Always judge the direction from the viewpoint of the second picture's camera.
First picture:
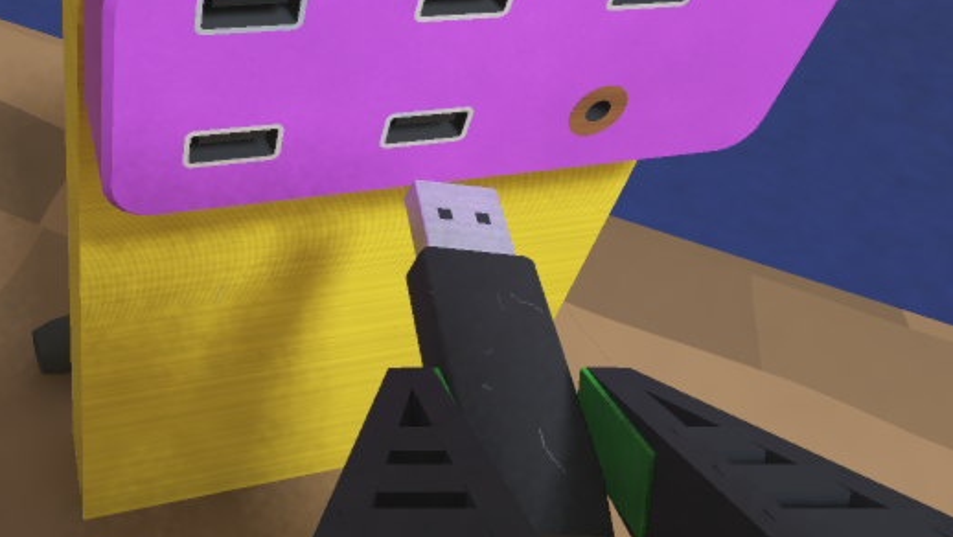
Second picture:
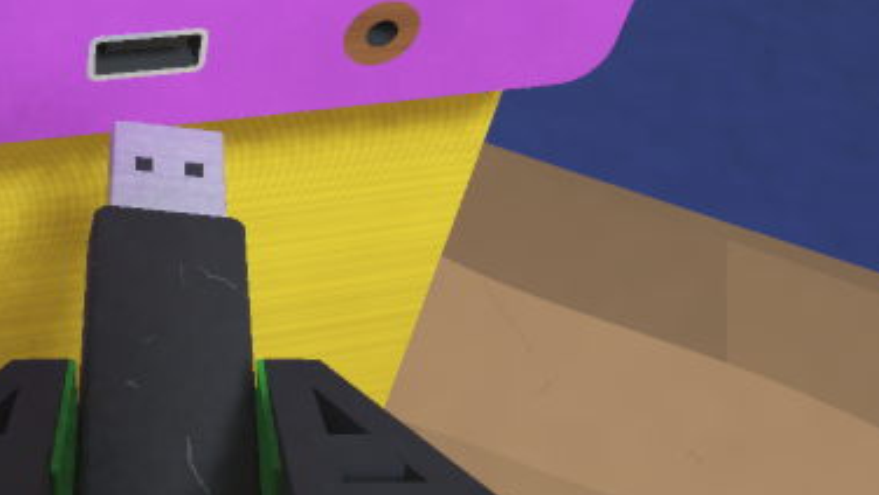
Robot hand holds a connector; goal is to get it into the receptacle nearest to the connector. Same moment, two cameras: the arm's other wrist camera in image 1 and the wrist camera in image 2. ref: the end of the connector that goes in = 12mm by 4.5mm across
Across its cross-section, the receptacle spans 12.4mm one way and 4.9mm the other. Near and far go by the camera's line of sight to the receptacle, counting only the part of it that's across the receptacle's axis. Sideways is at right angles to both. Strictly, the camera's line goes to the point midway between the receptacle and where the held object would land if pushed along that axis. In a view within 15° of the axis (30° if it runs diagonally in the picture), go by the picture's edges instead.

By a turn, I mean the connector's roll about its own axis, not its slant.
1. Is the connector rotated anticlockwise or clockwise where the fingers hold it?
Clockwise

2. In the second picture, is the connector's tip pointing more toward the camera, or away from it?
Away

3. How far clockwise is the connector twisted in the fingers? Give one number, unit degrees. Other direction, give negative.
+10.0
